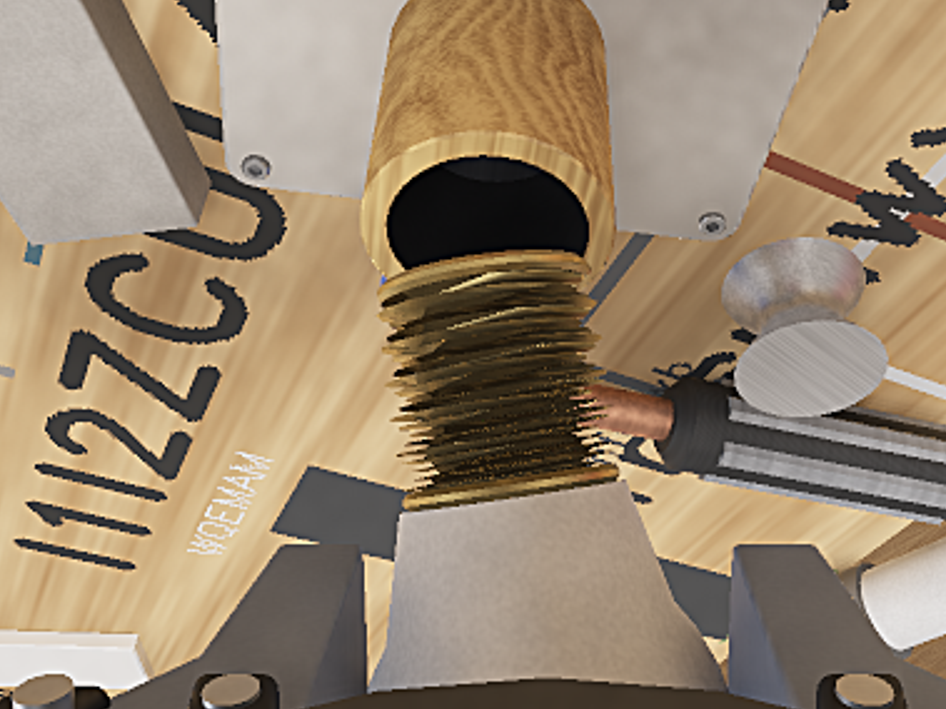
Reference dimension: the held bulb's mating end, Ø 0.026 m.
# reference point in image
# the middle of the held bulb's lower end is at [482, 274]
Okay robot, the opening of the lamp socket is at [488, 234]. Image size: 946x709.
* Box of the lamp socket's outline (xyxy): [386, 155, 589, 303]
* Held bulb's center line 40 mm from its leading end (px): [530, 622]
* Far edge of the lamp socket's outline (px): [484, 302]
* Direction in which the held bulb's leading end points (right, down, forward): [-0.15, -0.98, 0.16]
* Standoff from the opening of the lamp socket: 14.7 mm
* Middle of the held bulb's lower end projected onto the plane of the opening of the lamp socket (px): [487, 191]
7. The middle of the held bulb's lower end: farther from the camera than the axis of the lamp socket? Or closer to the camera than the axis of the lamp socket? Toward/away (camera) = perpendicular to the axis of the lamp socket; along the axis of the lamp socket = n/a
Closer
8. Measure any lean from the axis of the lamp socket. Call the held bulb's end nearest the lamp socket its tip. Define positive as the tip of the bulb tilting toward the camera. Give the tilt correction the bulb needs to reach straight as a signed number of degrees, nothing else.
-33
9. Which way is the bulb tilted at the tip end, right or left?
Left
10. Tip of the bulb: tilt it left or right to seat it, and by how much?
Right by 11°
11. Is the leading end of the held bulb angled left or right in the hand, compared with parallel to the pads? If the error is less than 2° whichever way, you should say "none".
Left
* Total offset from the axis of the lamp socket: 7.4 mm
